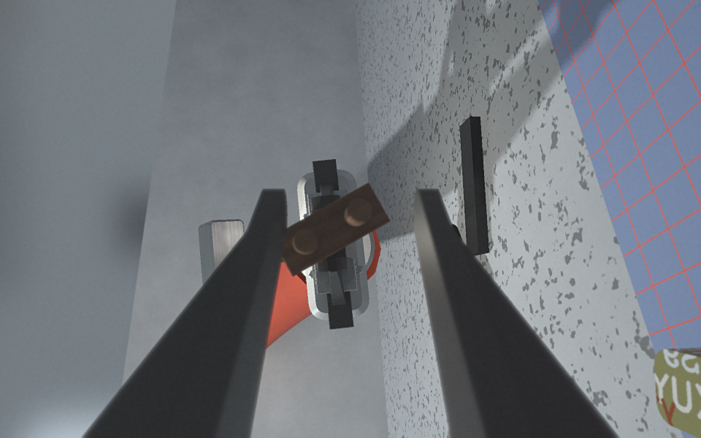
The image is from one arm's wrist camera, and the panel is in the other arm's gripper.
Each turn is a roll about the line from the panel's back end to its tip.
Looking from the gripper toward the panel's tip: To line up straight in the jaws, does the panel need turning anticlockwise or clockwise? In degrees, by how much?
anticlockwise, 23 deg
